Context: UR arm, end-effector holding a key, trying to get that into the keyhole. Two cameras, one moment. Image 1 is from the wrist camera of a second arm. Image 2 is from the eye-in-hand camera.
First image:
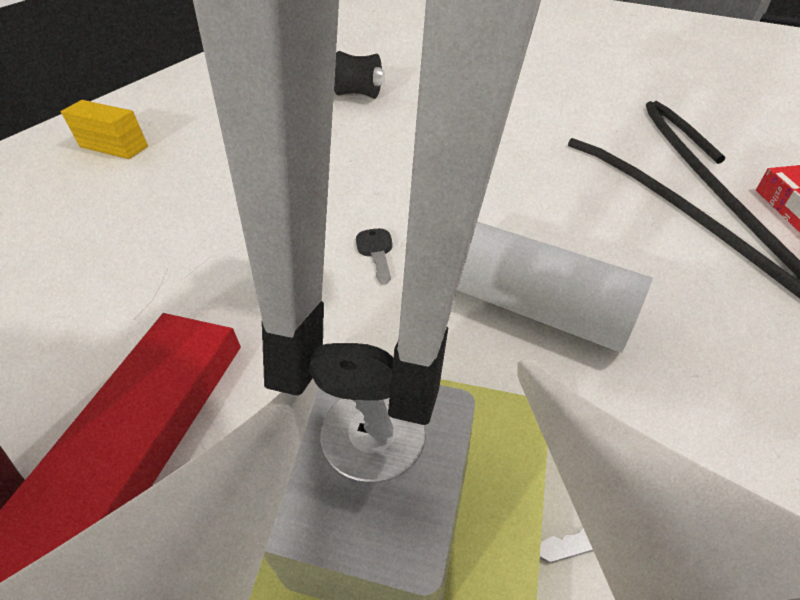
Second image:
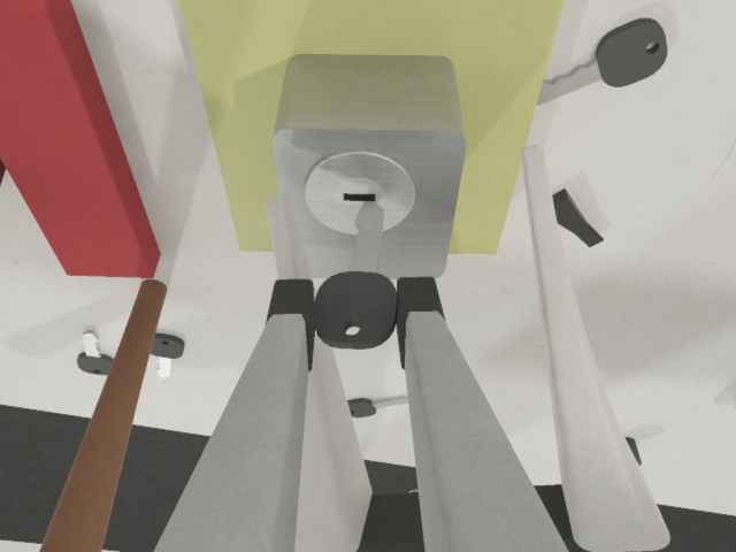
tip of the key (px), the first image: [380, 436]
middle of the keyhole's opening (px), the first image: [372, 430]
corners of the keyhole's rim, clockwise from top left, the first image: [359, 422], [388, 429], [386, 437], [356, 430]
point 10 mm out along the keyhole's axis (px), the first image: [370, 411]
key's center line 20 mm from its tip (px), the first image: [366, 402]
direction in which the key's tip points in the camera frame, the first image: [0.15, 0.64, 0.76]
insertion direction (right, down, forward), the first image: [0.03, 0.69, 0.72]
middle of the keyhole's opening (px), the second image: [359, 197]
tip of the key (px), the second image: [369, 203]
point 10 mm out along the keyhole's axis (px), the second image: [358, 222]
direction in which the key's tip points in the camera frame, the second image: [0.10, -0.82, 0.56]
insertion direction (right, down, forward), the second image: [0.01, -0.77, 0.64]
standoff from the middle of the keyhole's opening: 1 mm
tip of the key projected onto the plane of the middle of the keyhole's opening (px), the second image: [369, 202]
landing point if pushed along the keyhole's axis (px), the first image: [380, 437]
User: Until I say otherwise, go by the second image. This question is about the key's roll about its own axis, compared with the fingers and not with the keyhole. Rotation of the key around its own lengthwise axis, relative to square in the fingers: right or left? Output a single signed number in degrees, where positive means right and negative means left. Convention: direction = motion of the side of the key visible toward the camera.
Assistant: -8
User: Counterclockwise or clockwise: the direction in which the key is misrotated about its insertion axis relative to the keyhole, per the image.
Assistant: counterclockwise
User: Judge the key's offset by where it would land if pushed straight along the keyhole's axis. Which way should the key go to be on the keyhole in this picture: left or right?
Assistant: left
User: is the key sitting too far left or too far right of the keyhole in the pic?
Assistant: too far right
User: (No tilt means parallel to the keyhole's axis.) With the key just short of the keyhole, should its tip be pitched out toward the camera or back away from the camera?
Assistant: Back away from the camera
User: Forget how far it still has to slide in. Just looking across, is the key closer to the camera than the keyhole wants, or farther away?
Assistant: farther away
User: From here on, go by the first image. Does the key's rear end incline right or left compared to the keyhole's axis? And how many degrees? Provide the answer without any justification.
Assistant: 7° left
